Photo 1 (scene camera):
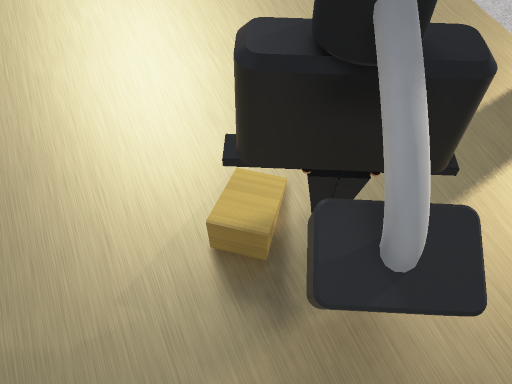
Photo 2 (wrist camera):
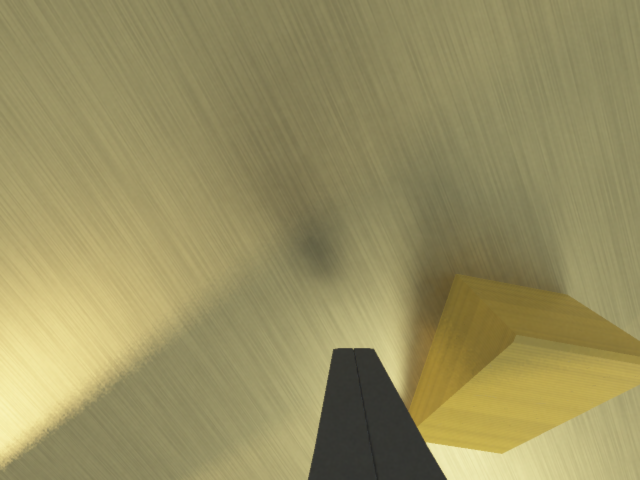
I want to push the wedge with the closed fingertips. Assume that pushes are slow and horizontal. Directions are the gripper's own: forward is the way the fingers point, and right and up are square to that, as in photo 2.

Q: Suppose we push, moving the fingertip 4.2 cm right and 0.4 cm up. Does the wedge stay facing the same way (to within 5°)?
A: No
